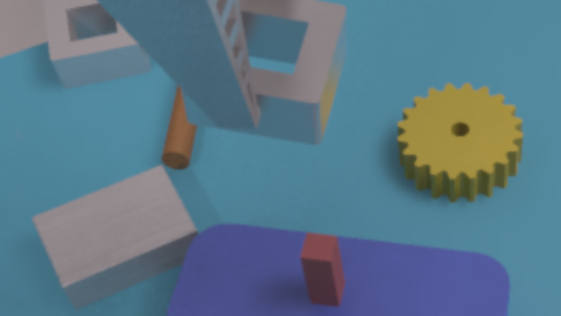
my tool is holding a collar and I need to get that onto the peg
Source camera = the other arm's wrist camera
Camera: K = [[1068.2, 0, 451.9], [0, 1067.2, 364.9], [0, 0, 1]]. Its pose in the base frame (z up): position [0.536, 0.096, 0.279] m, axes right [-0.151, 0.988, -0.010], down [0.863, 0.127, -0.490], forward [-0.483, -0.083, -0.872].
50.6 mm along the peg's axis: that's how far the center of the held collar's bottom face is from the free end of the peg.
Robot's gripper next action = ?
Tilt the collar's top 5° to the left, pivoting on its leading end. Move the collar 3.8 mm to the right and 11.0 mm nearer to the camera. Then slide it straight on.
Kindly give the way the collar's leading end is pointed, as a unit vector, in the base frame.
[0.02, -0.09, -1.00]
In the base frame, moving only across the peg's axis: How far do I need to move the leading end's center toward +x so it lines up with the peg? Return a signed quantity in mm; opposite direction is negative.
8.8
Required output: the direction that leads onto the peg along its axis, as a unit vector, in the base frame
[0.00, 0.00, -1.00]
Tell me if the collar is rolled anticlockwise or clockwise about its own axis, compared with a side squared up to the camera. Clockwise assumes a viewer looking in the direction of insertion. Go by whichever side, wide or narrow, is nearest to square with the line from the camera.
Clockwise
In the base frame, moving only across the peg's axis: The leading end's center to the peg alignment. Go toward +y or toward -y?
+y
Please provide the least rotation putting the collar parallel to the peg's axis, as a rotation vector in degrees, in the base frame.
[5, 1, 0]
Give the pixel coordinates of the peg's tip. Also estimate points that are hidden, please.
[318, 246]
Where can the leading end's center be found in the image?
[269, 86]
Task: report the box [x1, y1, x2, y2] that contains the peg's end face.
[300, 232, 337, 261]
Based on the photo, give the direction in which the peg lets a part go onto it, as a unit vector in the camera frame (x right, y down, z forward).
[0.01, 0.49, 0.87]
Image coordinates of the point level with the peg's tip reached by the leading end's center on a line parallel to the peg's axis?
[298, 217]
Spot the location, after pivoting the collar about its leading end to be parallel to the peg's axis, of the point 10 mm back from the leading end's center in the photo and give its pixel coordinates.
[262, 54]
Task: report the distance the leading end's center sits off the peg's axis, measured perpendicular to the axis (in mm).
11.7
